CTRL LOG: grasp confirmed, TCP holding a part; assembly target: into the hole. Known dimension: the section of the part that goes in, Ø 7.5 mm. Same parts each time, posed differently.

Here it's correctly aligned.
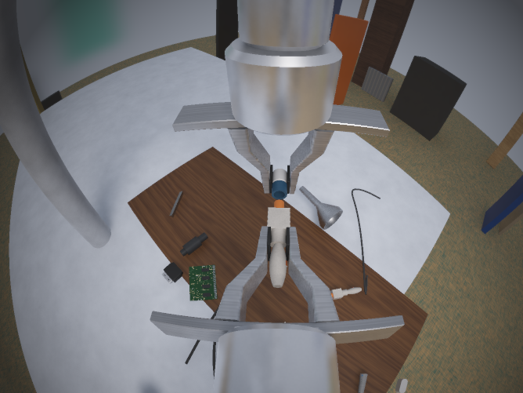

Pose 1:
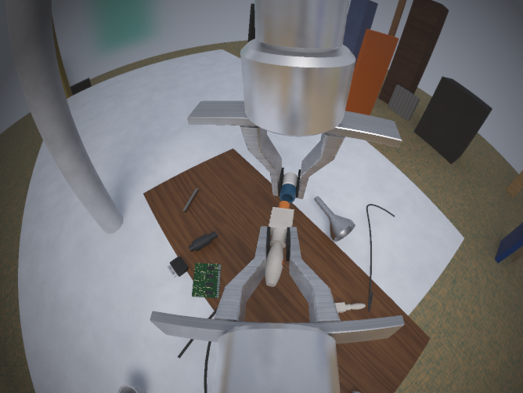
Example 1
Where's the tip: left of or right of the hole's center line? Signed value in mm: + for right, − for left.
-1
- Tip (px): (284, 203)
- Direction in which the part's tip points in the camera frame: [0.13, -0.80, 0.58]
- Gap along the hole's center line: 6 mm

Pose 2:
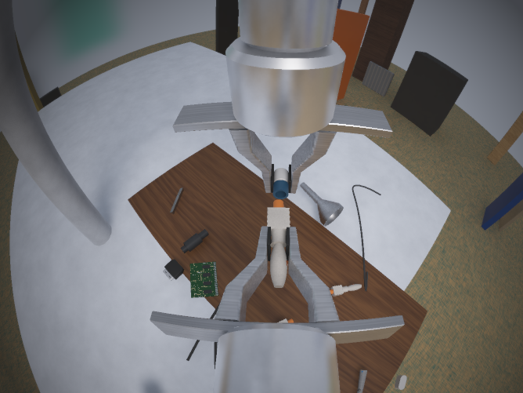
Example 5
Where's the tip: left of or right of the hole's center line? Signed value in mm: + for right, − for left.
-2
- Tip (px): (278, 202)
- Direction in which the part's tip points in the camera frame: [-0.02, -0.84, 0.54]
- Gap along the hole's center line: 8 mm

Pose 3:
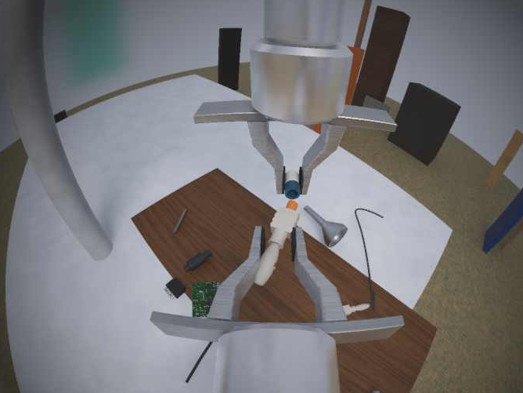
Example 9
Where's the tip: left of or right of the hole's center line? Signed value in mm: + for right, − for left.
0
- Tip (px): (293, 203)
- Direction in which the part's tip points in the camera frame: [0.35, -0.82, 0.45]
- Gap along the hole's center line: 12 mm

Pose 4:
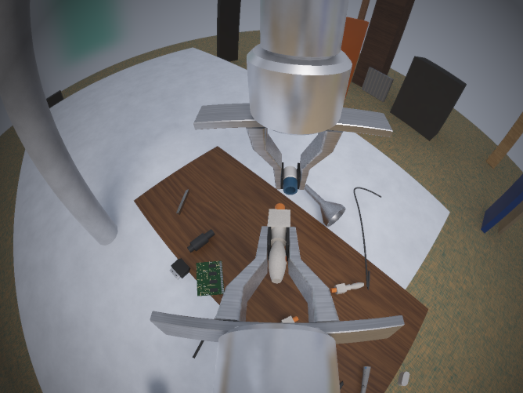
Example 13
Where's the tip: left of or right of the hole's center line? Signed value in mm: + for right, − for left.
-8
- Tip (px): (279, 206)
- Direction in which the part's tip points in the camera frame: [0.01, -0.72, 0.70]
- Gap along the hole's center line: 18 mm

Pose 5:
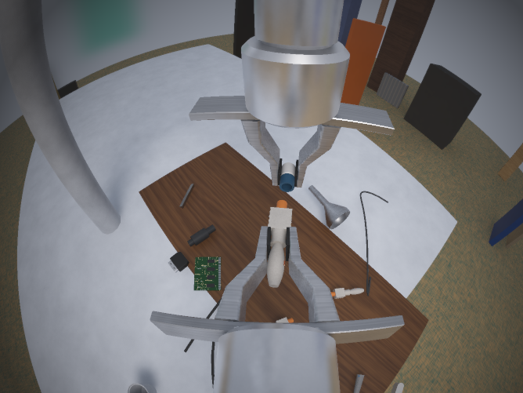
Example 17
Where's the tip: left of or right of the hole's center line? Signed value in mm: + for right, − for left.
-2
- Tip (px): (282, 203)
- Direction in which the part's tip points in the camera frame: [0.07, -0.83, 0.55]
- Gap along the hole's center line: 17 mm

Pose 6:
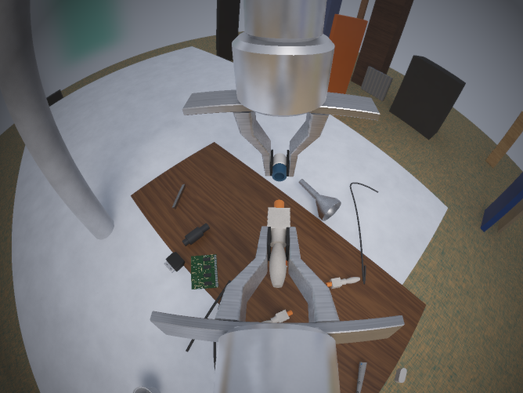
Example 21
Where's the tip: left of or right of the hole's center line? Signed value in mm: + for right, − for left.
0
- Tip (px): (279, 202)
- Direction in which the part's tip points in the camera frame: [0.00, -0.83, 0.55]
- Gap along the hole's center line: 27 mm

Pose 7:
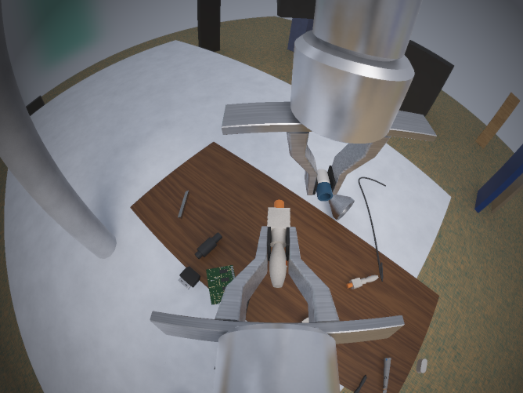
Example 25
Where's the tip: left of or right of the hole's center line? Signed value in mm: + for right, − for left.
-34
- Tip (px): (279, 202)
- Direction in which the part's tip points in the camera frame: [0.00, -0.83, 0.55]
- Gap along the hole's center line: 1 mm
